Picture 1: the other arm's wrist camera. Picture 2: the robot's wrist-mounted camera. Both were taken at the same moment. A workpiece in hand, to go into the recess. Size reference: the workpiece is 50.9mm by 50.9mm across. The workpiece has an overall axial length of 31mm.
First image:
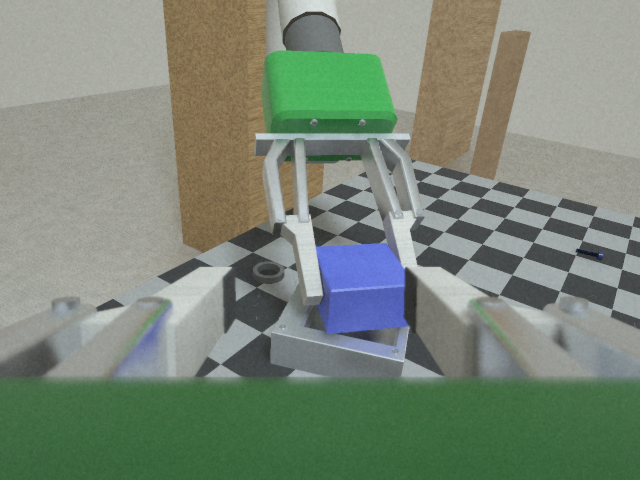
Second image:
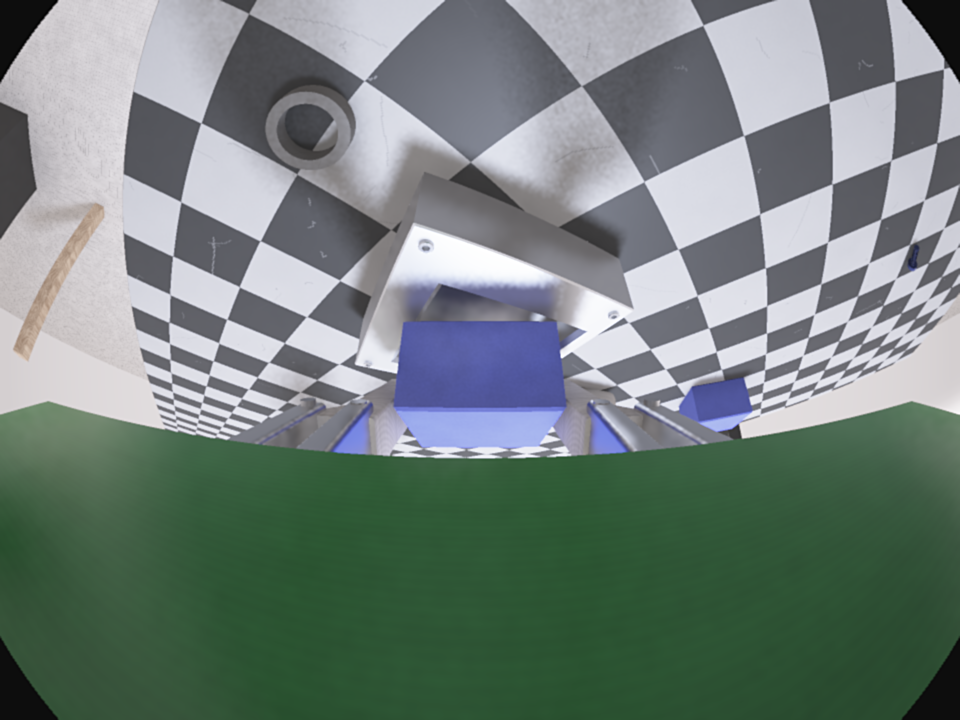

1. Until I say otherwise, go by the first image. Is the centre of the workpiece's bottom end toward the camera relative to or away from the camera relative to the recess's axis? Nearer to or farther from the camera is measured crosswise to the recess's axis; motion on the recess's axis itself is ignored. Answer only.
Toward

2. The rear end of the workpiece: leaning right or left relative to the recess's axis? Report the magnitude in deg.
0 degrees

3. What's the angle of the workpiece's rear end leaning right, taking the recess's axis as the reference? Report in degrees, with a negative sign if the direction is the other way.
0

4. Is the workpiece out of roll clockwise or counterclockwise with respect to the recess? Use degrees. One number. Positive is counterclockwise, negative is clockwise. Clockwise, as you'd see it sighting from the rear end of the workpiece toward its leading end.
27

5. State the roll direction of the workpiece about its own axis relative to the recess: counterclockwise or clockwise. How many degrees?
27 degrees counterclockwise
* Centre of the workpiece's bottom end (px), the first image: (356, 306)
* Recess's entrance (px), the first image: (356, 308)
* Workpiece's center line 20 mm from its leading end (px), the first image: (359, 279)
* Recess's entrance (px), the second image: (481, 347)
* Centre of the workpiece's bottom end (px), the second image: (479, 355)
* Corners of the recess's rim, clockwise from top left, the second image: (442, 288), (580, 332), (505, 383), (395, 361)
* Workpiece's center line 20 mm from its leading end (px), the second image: (479, 403)
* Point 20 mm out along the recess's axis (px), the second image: (481, 395)
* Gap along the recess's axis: 2.7 mm
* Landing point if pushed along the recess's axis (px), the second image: (479, 349)
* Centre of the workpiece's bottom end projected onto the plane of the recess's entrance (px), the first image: (356, 309)
